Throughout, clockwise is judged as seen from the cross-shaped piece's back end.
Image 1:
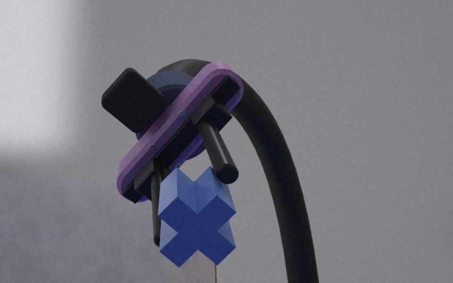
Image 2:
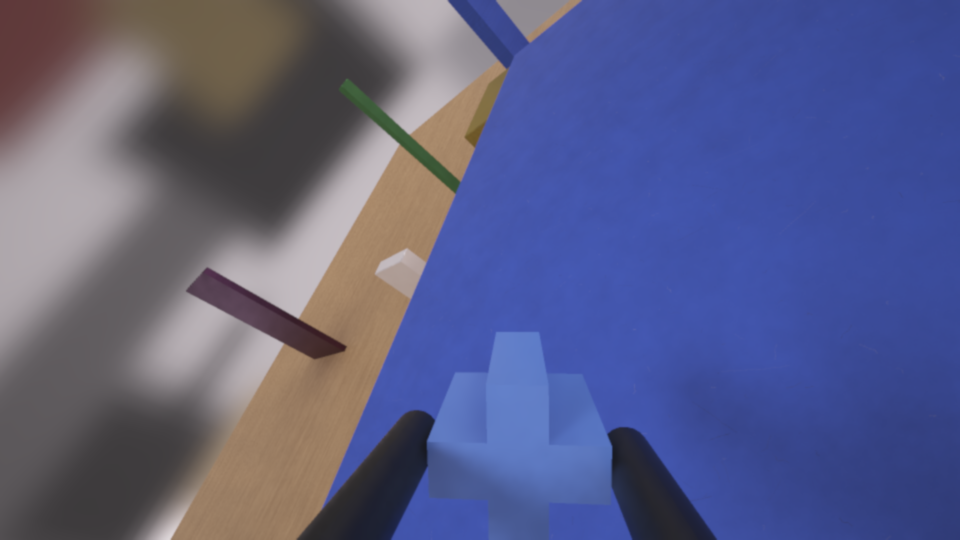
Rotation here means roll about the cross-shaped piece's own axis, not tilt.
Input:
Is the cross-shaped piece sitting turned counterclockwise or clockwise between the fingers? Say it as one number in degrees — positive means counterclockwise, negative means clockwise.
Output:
+2.9

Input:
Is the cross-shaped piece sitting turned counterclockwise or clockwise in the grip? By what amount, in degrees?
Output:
Counterclockwise, 2.9°
